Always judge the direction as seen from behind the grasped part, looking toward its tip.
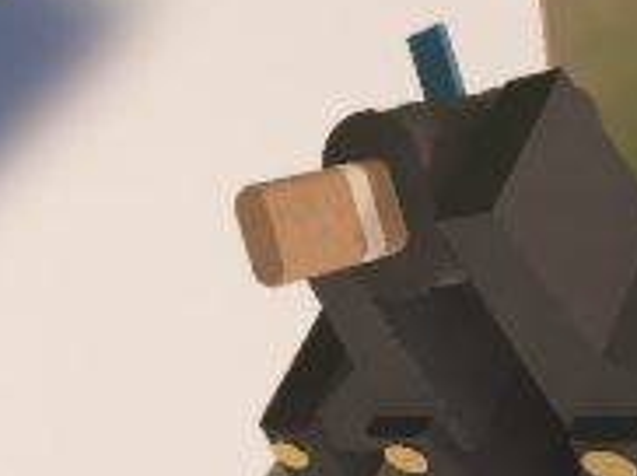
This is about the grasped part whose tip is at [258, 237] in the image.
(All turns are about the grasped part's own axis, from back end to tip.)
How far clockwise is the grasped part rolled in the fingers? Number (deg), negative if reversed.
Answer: 9
